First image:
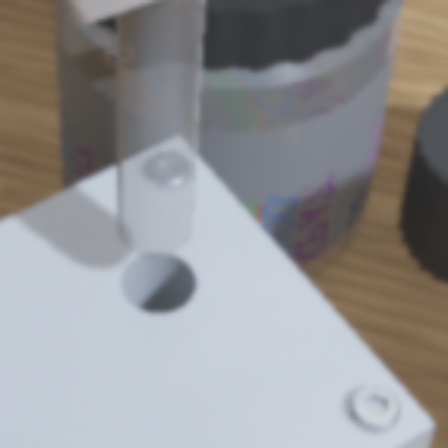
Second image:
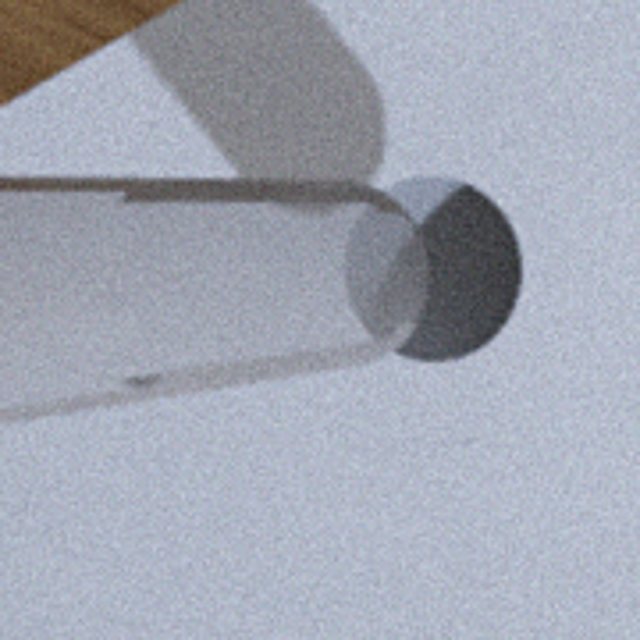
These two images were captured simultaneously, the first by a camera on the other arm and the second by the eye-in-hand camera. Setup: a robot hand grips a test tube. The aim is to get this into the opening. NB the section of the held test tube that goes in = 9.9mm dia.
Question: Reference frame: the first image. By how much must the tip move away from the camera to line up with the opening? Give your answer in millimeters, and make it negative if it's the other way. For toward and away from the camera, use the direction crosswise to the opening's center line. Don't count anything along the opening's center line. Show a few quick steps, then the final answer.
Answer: The first image: tip at [154, 231], opening at [158, 282]
The second image: tip at [347, 273], opening at [431, 269]
Let g be the gap along the axis, d the offset away from the first image's camera, and s the offset to the right in the first image
s ≈ -0.7 mm
In the first image it looks 6.8 mm out along the axis: 0.59 g + 0.81 d = 6.8
In the second image it looks -0.1 mm across the axis (down is positive): -0.97 d + 0.23 s = -0.1
Solving: g = 11.6 mm, d = -0.1 mm
So: 0.1
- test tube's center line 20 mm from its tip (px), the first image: [157, 131]
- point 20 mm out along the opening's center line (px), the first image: [161, 190]
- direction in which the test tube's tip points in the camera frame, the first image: [0.02, 0.64, 0.77]
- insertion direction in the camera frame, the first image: [0.02, 0.64, 0.77]
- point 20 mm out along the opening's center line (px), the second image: [299, 279]
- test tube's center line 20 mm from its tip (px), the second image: [190, 285]
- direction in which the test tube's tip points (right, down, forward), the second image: [0.47, 0.01, 0.88]
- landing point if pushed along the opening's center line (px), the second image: [420, 267]
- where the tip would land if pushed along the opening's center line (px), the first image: [153, 282]
